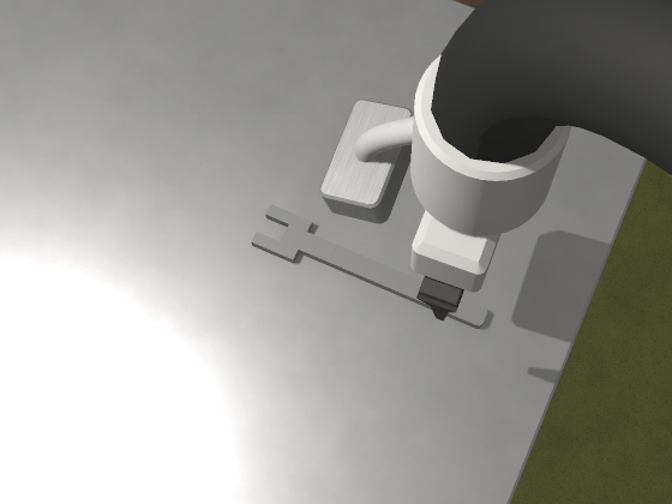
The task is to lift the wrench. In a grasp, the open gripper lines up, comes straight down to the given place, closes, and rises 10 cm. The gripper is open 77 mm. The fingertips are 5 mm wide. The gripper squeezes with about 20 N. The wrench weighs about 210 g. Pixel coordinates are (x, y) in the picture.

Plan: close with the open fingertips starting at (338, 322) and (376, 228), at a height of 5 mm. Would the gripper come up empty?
No.
